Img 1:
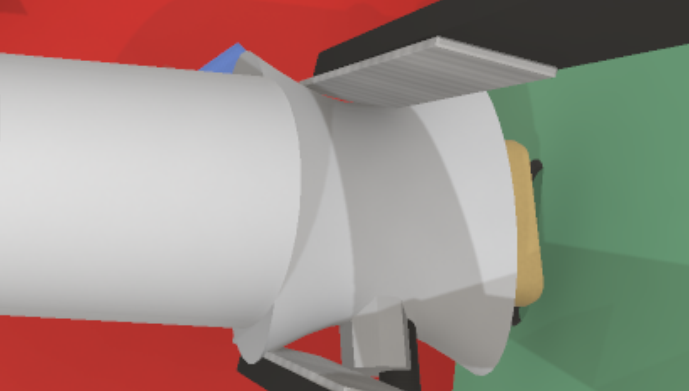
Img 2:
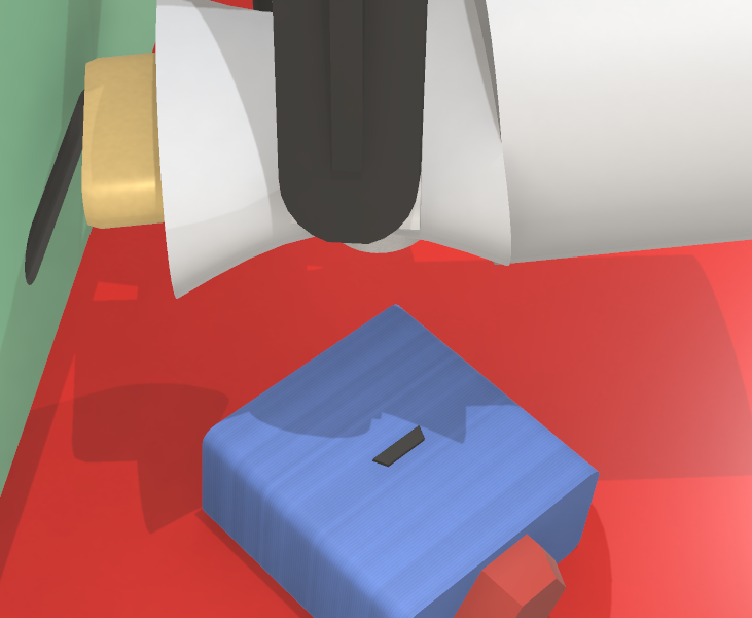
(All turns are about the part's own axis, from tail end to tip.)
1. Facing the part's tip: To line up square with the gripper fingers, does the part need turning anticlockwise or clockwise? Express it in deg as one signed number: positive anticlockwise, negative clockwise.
19
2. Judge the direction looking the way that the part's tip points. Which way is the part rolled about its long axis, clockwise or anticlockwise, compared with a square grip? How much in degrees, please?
19° anticlockwise
